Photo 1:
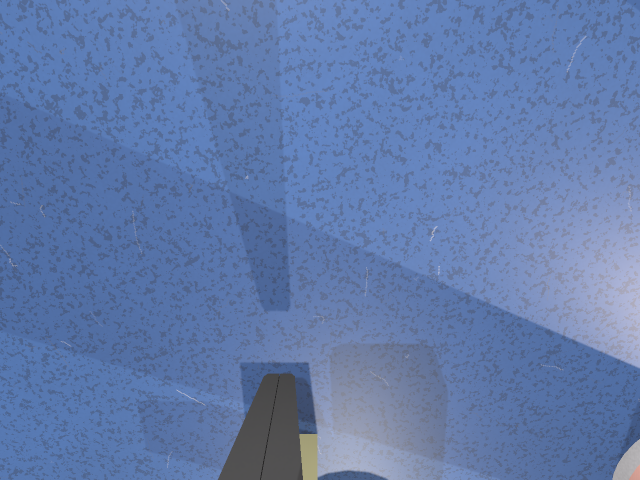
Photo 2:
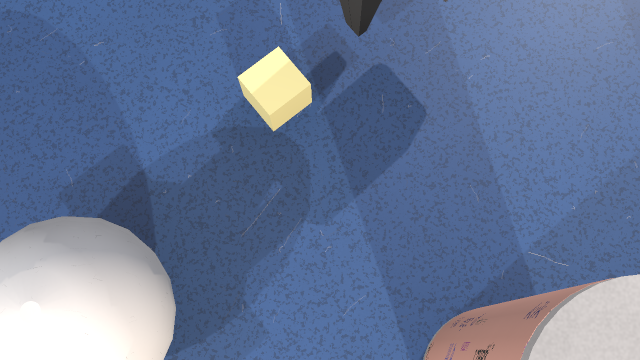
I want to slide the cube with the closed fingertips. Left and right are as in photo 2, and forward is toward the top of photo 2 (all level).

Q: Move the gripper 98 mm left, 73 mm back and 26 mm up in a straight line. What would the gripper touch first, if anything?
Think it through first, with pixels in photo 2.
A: Path of the gripper's tip: (356, 28) to (78, 188)
Height above the table: 11 mm to 37 mm
After 31 mm, a finger hits the cube at (297, 71).
Answer: The cube
